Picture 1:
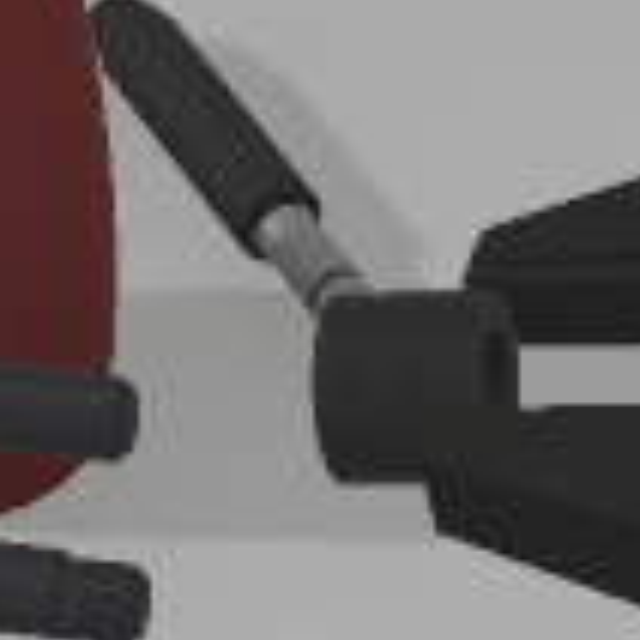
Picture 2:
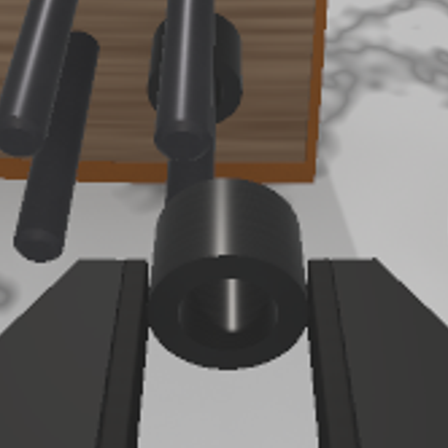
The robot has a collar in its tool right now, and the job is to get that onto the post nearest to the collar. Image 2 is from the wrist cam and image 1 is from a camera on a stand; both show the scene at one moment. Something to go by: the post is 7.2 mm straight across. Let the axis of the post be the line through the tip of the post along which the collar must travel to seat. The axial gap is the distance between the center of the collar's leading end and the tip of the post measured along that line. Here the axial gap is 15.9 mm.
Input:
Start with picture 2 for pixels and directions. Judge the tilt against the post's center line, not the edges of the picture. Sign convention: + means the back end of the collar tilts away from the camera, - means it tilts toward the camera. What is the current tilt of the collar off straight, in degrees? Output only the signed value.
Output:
-10
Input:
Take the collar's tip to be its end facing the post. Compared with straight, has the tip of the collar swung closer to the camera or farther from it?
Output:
farther
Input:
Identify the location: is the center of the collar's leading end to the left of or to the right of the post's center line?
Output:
Right
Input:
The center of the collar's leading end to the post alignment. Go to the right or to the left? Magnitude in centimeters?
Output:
0.56 cm left
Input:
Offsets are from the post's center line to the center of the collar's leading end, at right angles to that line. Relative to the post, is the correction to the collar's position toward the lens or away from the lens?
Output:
Away from the lens
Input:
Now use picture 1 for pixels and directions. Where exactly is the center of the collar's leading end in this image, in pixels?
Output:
(338, 389)
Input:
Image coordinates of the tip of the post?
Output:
(133, 421)
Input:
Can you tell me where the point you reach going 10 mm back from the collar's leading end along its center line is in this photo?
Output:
(456, 387)
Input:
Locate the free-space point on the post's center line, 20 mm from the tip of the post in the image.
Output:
(374, 450)
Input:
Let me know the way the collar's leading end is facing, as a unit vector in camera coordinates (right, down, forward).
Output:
[-0.98, 0.02, 0.17]
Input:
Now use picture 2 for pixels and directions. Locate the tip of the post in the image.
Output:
(182, 146)
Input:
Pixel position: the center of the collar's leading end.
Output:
(227, 234)
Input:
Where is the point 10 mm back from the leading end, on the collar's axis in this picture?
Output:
(227, 293)
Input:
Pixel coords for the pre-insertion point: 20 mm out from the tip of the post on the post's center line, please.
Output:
(175, 268)
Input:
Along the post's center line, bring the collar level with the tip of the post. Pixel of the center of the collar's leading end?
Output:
(228, 139)
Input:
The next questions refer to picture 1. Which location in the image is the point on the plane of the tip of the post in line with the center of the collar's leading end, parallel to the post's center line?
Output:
(147, 367)
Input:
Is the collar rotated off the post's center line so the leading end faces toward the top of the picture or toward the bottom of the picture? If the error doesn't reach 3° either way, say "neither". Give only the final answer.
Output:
Down
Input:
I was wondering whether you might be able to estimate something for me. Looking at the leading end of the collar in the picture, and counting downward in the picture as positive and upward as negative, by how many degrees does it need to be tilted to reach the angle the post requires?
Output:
-8°
